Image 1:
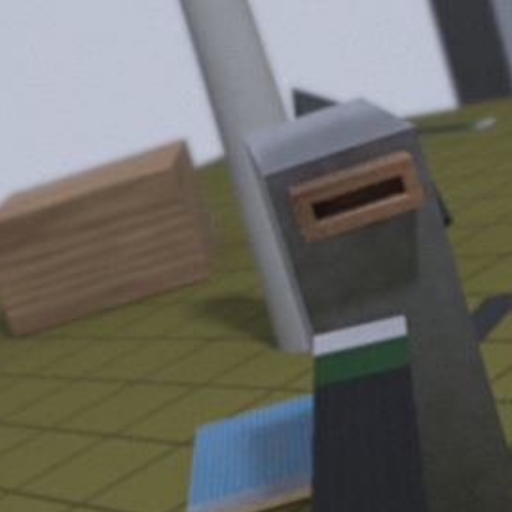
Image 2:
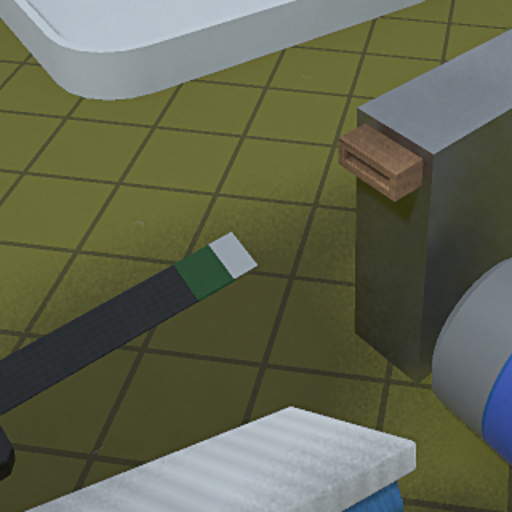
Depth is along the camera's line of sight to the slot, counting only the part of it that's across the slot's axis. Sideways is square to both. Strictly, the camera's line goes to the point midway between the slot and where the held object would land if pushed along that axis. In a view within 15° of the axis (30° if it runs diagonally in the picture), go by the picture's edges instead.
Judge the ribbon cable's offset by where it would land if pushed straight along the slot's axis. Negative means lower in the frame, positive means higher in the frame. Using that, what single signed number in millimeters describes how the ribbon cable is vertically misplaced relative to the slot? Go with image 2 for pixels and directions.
-1.4 mm
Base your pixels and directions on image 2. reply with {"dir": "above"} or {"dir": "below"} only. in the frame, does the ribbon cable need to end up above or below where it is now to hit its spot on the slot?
{"dir": "above"}
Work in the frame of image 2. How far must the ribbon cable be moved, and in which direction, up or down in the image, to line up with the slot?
1.4 mm up
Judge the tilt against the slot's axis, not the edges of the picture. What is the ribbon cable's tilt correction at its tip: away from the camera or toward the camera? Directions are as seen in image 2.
The tip needs 13° away from the camera.
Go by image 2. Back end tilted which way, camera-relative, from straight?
Away from the camera.
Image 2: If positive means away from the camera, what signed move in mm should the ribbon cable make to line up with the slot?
-9.1 mm
